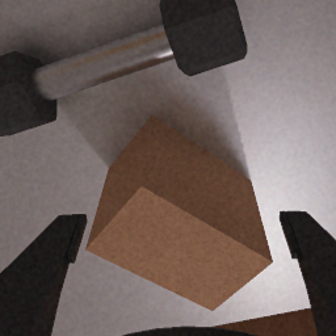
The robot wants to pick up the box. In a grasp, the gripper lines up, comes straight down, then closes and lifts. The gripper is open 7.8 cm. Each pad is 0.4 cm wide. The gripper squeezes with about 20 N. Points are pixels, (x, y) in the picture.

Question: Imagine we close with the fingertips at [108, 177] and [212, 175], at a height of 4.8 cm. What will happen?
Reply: It slips out as the fingers close.
